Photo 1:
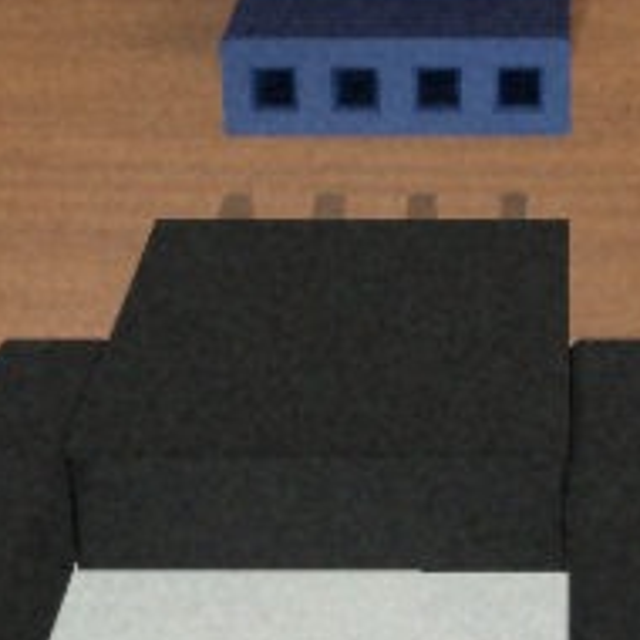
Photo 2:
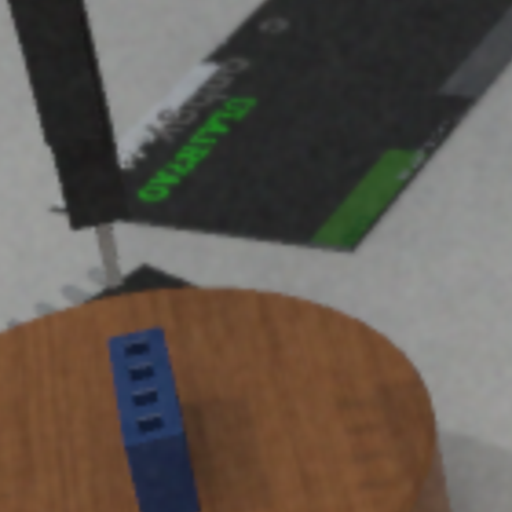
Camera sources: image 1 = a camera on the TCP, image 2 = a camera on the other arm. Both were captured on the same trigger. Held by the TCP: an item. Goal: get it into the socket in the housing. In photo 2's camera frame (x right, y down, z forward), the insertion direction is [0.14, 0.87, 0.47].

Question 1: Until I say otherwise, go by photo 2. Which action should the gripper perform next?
It's lined up and straight, so guide it straight in.
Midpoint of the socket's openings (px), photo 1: (396, 88)
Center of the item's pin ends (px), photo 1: (377, 206)
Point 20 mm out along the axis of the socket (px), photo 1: (372, 214)
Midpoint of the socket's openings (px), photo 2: (143, 384)
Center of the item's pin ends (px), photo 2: (109, 246)
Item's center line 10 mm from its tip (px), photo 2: (90, 166)
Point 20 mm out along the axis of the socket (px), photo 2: (107, 231)
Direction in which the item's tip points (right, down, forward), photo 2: [0.14, 0.87, 0.47]
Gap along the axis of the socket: 18.3 mm
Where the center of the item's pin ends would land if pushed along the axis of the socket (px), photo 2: (142, 385)
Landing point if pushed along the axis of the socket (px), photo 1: (398, 91)
